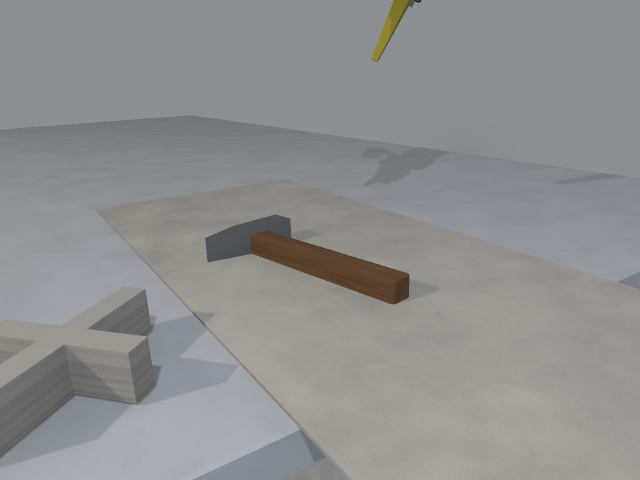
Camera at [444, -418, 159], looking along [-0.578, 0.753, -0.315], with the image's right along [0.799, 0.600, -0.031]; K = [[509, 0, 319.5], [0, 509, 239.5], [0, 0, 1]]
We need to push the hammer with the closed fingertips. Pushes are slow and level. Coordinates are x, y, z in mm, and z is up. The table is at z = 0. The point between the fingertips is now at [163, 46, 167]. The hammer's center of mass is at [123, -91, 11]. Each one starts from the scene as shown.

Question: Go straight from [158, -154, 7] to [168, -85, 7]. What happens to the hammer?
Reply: It slides, and turns counterclockwise by about 30° (seen from above).

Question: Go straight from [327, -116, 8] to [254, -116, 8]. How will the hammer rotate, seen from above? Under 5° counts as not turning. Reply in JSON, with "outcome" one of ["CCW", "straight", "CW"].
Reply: {"outcome": "straight"}

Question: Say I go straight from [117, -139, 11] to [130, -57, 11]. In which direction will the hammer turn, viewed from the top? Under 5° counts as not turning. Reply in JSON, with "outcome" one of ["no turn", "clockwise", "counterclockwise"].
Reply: {"outcome": "counterclockwise"}

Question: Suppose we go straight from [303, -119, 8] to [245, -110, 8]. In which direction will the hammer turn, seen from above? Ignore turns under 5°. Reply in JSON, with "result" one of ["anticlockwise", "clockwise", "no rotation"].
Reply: {"result": "no rotation"}

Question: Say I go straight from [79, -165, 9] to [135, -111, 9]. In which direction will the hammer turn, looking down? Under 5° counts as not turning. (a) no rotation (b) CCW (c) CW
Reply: b

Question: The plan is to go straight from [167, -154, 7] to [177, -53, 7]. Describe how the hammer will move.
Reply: It slides, and turns counterclockwise by about 50° (seen from above).
